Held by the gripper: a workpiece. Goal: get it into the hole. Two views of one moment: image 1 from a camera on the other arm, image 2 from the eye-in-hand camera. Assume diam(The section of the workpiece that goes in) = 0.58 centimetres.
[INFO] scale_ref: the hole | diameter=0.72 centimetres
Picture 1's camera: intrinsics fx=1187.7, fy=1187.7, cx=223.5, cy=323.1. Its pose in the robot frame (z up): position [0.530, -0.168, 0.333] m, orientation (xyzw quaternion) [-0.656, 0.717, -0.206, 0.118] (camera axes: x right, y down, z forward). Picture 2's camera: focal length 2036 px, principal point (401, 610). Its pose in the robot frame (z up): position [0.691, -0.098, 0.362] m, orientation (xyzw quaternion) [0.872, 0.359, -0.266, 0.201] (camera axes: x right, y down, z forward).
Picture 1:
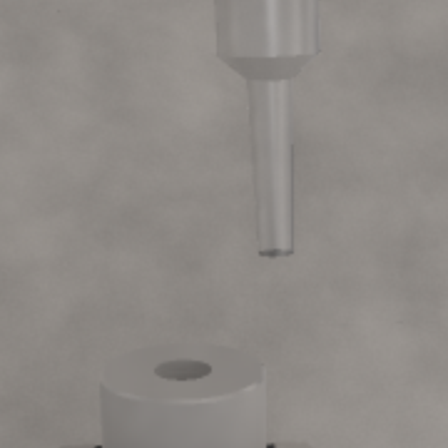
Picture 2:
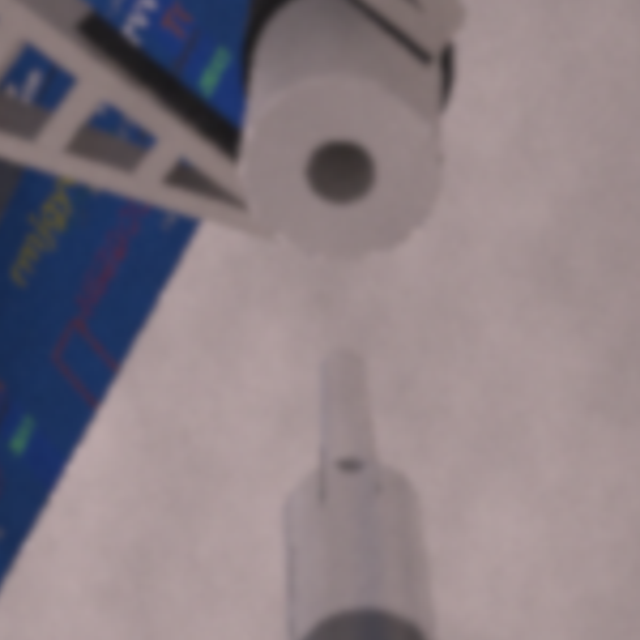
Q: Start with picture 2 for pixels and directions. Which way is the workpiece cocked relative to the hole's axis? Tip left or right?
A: left

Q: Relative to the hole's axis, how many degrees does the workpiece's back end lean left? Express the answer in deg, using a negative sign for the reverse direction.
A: -4

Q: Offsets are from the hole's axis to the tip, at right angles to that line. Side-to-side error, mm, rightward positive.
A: 1.2 mm

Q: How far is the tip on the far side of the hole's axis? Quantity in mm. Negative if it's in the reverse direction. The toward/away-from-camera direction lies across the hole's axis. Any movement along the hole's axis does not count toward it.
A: 15.5

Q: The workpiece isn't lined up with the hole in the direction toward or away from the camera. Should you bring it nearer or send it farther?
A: Nearer

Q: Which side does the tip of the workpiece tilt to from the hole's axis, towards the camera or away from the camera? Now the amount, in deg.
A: 0 deg
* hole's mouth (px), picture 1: (182, 369)
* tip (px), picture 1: (275, 253)
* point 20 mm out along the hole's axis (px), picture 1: (179, 210)
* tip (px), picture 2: (342, 368)
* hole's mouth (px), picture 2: (341, 172)
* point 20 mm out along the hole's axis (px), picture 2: (335, 272)
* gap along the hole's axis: 12.0 mm
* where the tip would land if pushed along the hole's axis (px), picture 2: (345, 306)
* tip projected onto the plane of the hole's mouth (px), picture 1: (275, 341)

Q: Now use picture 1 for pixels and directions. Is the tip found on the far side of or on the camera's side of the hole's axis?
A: far side

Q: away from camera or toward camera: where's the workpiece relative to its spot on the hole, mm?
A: away from camera, 10.2 mm
